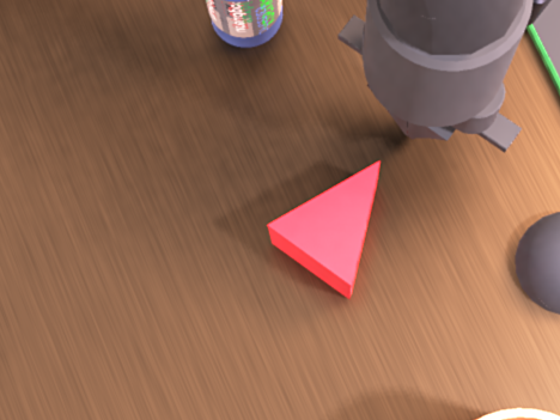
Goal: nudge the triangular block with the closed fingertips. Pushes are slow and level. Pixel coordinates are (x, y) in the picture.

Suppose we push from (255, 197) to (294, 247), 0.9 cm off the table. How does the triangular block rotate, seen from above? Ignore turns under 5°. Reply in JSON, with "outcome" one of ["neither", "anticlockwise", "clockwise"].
{"outcome": "anticlockwise"}

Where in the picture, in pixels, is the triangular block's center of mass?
(332, 232)

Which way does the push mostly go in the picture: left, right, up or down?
down
